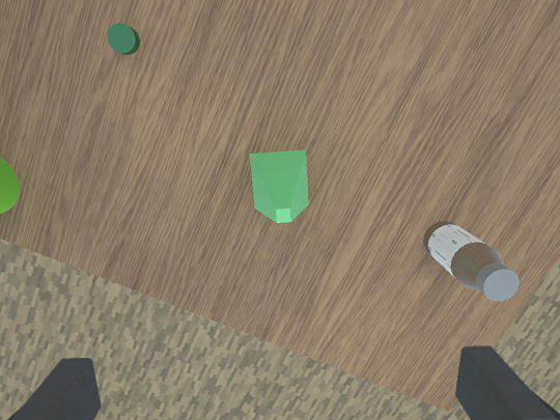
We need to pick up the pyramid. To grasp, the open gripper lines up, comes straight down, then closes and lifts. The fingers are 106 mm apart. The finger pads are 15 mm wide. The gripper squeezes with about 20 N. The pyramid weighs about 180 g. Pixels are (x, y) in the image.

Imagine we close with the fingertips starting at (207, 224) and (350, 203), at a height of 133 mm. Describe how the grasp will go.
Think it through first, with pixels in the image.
Way in: clear.
The fingers overlap it by 8 mm from their tips.
Width at the pads: 12 mm
Once gripped, the pads press on it about 10° from head-on.
Weight: about 180 g
Center of mass: (280, 187), 0 mm horizontally from the middle of where it's gripped
The pads can hold that.
Answer: It's held firmly, and lifts cleanly.
